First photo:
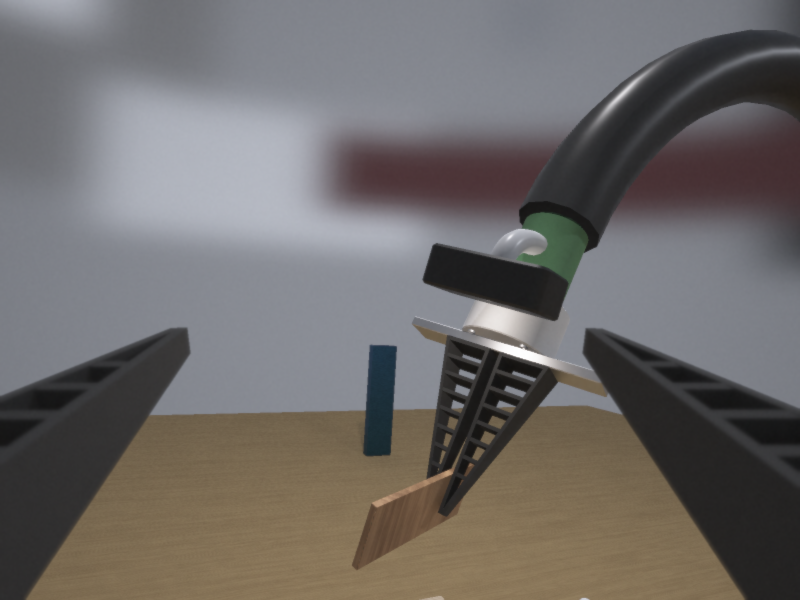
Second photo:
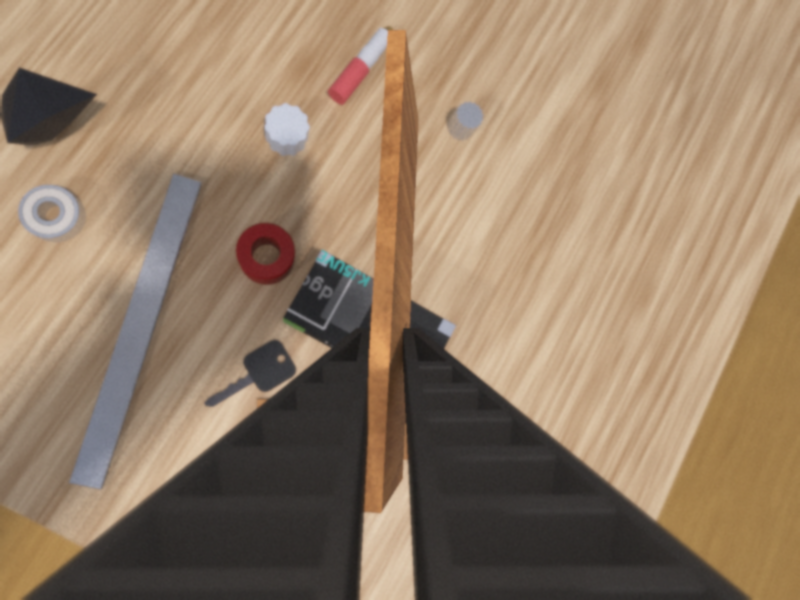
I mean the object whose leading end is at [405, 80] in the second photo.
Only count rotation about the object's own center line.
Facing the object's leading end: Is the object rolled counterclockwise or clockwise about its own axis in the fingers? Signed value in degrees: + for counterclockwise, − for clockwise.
-7

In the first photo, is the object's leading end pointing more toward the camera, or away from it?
Toward
